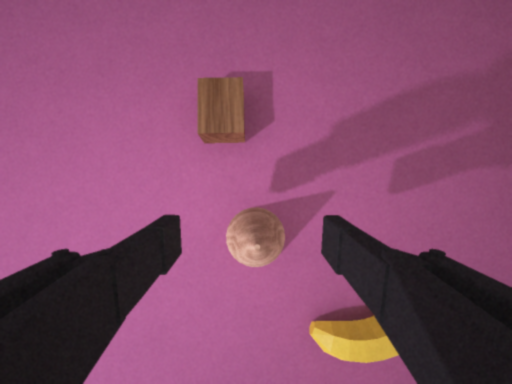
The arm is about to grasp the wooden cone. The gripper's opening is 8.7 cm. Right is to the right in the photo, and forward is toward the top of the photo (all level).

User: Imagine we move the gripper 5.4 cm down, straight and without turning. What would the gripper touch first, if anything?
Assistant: Nothing

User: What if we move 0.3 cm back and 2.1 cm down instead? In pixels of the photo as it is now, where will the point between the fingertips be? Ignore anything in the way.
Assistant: (252, 236)

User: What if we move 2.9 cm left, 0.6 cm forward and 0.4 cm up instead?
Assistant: (203, 225)
